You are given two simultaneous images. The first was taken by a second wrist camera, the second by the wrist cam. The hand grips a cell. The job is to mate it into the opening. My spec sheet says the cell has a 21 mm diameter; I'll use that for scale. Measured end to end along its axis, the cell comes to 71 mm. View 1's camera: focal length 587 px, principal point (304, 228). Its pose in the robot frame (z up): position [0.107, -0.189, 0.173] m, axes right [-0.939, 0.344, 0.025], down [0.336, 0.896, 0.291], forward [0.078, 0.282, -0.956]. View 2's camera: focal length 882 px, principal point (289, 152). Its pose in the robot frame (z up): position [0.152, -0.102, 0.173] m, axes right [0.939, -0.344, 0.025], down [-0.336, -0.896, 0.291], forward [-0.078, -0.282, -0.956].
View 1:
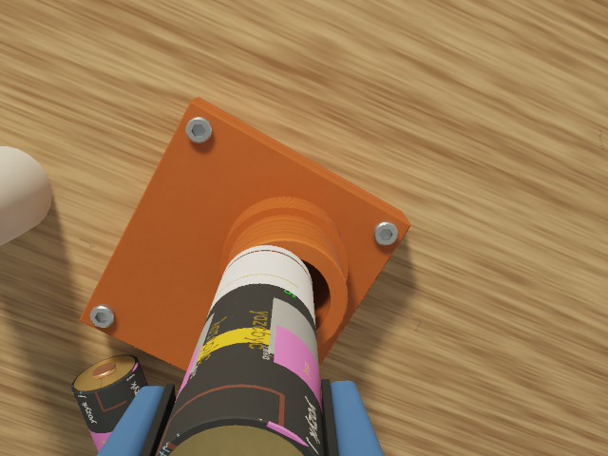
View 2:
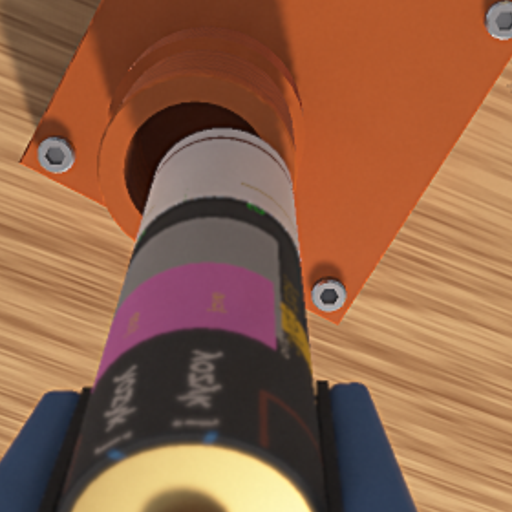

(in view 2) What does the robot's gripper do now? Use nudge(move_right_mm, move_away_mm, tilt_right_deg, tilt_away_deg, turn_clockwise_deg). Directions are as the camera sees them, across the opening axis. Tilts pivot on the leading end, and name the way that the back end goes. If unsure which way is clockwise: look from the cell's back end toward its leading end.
nudge(-4.4, -2.4, -1, -3, 0)
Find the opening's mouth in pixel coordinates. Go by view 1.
(283, 300)
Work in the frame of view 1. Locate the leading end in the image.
(266, 288)
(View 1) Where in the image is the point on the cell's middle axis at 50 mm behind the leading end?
(250, 405)
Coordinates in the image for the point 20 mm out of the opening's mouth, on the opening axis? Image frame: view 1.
(282, 341)
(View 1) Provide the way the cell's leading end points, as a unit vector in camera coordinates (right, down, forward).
[-0.01, -0.24, 0.97]
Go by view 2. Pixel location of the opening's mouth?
(197, 172)
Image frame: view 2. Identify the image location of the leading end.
(223, 194)
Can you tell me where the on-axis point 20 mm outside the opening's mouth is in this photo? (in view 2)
(185, 221)
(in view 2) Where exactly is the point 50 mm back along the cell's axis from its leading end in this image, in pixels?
(205, 392)
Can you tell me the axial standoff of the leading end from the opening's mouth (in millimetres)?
1 mm
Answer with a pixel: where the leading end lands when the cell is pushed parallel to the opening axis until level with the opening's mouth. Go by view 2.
(223, 192)
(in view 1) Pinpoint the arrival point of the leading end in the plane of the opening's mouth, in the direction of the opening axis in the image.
(266, 287)
